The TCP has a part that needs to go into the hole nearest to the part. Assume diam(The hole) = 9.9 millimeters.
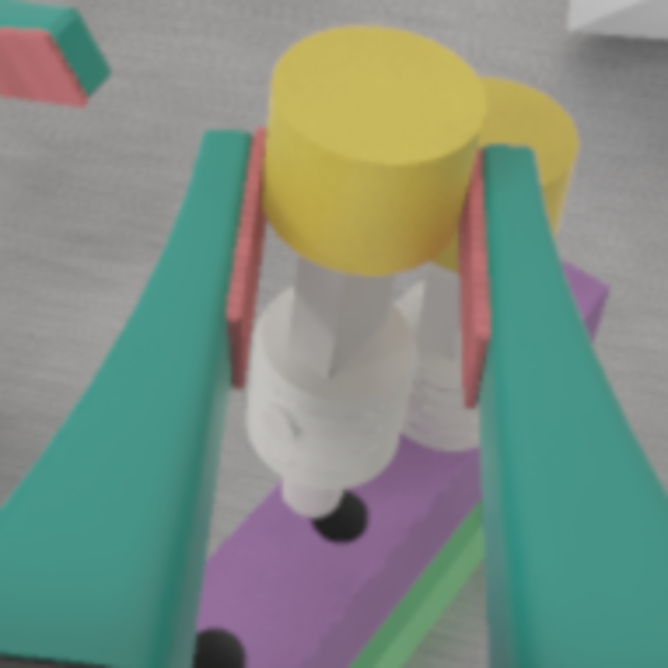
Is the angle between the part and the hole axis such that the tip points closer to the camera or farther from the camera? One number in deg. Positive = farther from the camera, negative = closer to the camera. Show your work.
Tip at (310, 491)
50 mm back along its center line: (345, 286)
If it were straight, that would be at (320, 290)
The difference has a component of 6.5 px farther from the camera
At about 5.95 px/mm, that's 6.5 / 5.95 = 1.1 mm
Its rear end leans asin(1.1 / 50) = 1° that way, so its tip points closer to the camera
Answer: -1
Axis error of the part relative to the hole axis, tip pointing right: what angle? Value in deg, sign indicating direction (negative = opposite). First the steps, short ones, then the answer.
Tip at (310, 491)
50 mm back along its center line: (345, 286)
If it were straight, that would be at (320, 290)
The difference has a component of 24.7 px right
At about 7.71 px/mm, that's 24.7 / 7.71 = 3.2 mm
Its rear end leans asin(3.2 / 50) = 4° that way, so its tip points left
Answer: -4
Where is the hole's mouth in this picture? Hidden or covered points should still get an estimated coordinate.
(339, 515)
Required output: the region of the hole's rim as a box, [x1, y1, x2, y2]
[309, 488, 369, 544]
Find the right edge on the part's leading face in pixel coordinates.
(338, 495)
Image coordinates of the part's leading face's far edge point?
(312, 467)
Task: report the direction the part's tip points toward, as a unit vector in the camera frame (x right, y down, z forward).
[-0.04, 0.75, 0.66]
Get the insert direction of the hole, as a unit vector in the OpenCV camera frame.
[0.03, 0.74, 0.67]
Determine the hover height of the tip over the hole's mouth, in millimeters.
7.7
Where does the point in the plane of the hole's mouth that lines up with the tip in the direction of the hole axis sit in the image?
(309, 515)
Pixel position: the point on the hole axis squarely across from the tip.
(341, 491)
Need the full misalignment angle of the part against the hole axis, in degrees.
4
